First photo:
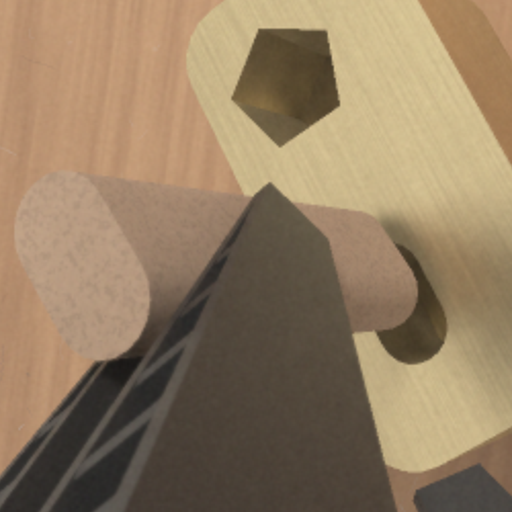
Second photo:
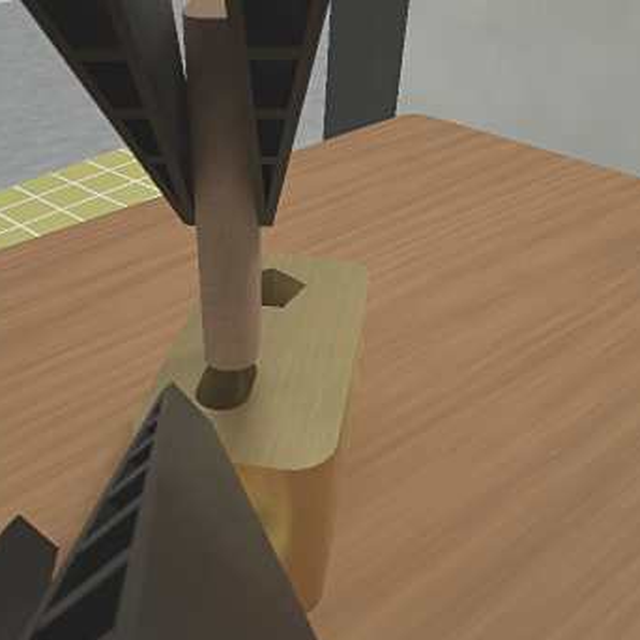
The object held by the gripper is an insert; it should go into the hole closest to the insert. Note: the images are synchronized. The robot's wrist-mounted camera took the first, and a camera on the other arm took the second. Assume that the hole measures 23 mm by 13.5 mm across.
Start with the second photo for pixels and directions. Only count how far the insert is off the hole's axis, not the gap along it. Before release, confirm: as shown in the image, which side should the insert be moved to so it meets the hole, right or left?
Left

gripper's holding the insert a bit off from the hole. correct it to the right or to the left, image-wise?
to the left

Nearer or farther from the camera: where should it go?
nearer

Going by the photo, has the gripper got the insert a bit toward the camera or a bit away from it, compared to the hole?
A bit away from the camera, 6 mm.

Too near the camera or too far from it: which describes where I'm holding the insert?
Too far from it.

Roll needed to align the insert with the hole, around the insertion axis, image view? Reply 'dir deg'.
cw 7

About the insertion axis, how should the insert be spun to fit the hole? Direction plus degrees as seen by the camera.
CW 7°

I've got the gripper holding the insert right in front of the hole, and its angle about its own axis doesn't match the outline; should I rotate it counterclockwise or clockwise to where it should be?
Rotate it 7° clockwise.
